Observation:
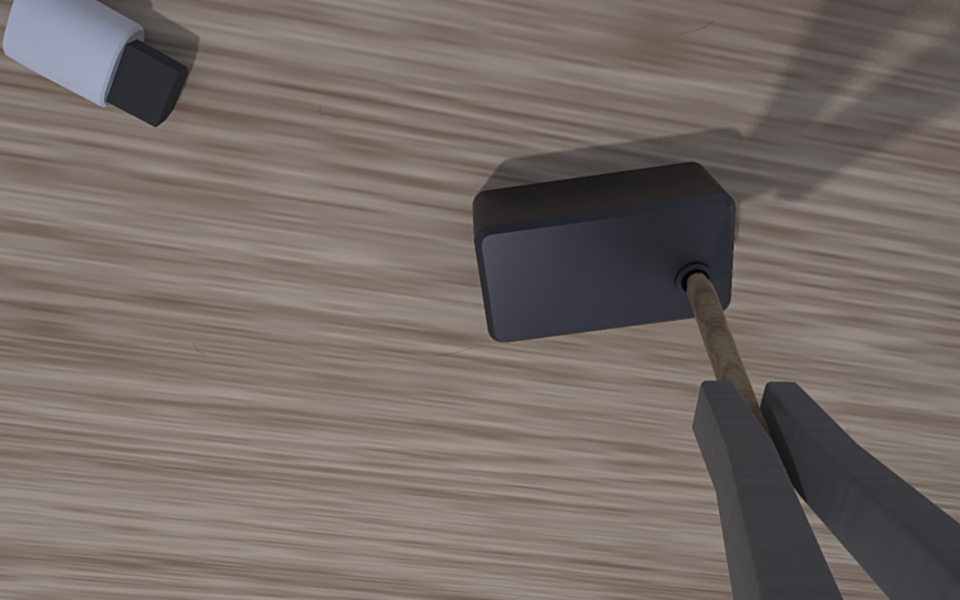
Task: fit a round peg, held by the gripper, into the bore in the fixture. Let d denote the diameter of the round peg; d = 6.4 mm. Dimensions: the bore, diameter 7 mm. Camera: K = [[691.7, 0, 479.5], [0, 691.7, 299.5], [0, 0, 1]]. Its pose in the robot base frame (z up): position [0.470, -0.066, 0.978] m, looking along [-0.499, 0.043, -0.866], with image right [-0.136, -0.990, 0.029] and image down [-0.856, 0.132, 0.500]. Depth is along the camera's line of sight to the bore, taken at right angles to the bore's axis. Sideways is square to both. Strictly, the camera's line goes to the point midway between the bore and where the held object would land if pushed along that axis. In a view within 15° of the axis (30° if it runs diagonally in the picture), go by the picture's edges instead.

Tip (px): (696, 280)
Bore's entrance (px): (695, 281)
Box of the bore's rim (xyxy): [681, 268, 709, 293]
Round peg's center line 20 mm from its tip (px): (717, 338)
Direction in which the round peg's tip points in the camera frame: [-0.01, -0.68, 0.73]
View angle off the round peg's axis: 44.2°
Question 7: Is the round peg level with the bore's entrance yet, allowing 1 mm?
Yes
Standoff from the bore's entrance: 0.6 mm
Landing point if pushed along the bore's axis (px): (695, 278)
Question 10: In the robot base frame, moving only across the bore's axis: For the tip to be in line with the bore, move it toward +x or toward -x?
-x
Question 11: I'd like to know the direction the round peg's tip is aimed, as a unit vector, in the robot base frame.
[0.22, -0.05, -0.97]
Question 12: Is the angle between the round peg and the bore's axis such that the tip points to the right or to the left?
Right
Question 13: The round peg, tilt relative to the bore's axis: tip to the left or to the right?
Right
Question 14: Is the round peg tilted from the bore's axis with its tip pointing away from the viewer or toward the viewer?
Toward
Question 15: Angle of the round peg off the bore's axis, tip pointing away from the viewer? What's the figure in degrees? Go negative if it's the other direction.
-9.7
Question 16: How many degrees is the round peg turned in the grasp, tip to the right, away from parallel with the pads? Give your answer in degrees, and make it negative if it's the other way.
1.0
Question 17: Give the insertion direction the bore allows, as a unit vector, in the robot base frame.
[0.00, 0.00, -1.00]
